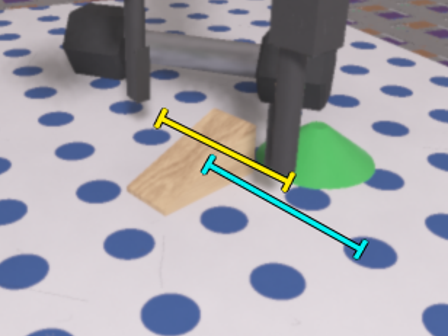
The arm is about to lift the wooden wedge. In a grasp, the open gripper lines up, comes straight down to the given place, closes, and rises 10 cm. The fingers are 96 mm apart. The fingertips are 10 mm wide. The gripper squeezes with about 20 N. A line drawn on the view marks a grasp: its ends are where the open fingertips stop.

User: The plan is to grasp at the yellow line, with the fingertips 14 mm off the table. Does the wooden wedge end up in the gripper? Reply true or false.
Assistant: true
